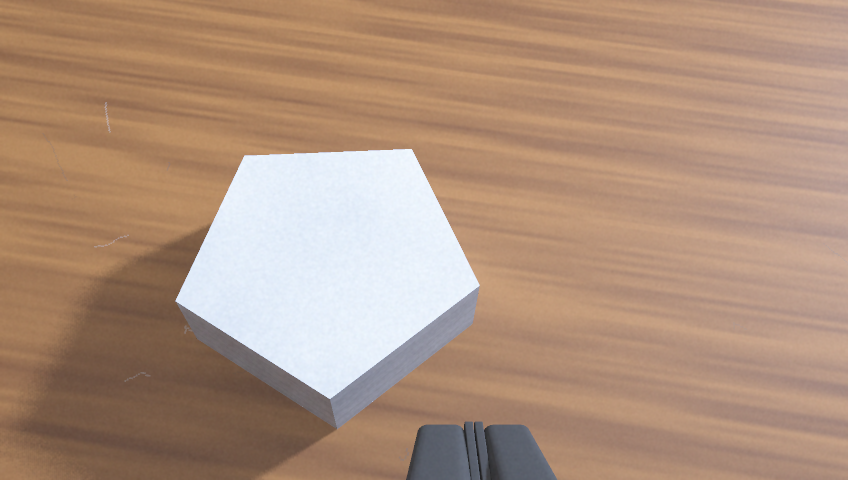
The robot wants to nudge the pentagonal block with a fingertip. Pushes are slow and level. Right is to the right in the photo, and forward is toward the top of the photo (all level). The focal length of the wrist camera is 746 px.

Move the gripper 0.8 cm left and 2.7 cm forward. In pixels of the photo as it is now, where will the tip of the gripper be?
[420, 292]

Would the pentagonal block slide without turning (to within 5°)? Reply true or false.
false

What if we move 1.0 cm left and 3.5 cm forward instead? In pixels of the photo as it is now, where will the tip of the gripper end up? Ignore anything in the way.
[404, 251]

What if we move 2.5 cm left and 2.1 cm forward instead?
[314, 325]

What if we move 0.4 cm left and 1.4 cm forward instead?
[446, 367]
